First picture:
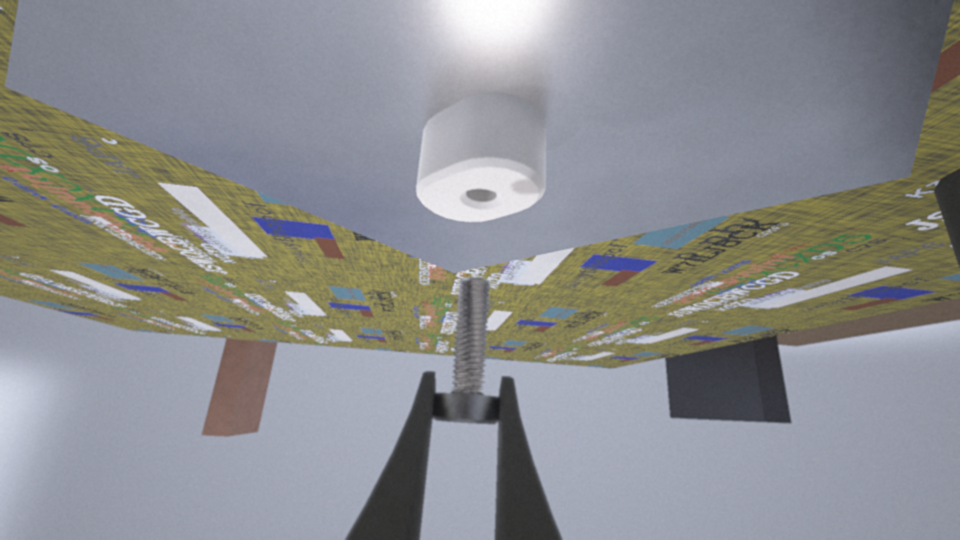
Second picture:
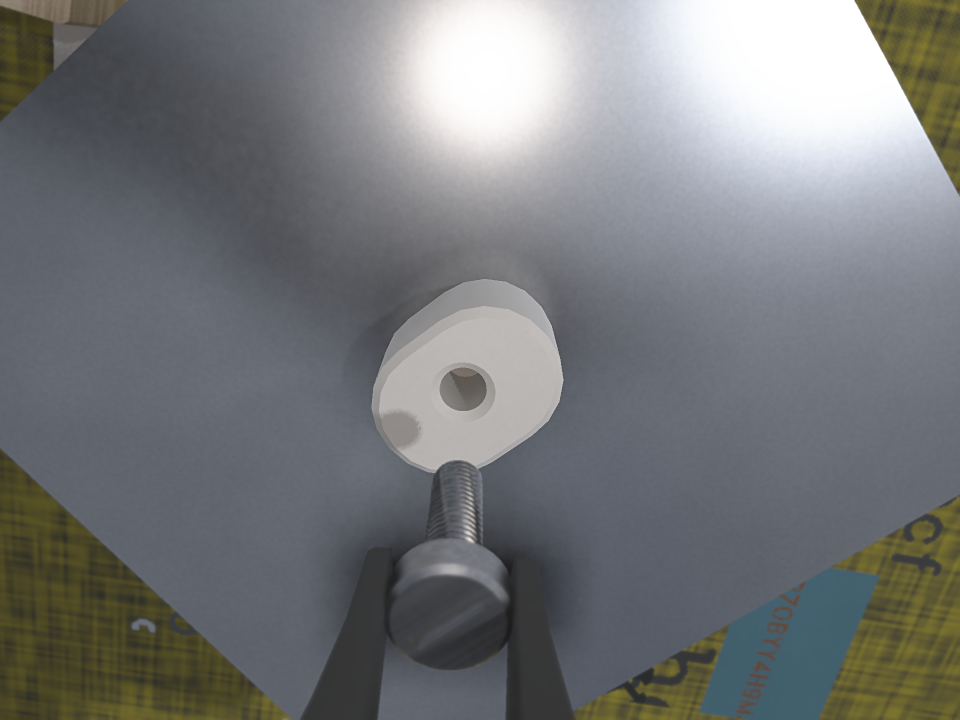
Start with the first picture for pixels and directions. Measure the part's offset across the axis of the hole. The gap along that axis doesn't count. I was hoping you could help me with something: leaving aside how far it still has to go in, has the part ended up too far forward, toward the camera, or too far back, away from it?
forward
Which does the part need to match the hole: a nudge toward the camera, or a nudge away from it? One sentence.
It needs a nudge away from the camera.
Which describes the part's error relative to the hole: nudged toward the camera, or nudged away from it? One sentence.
It's nudged toward the camera.
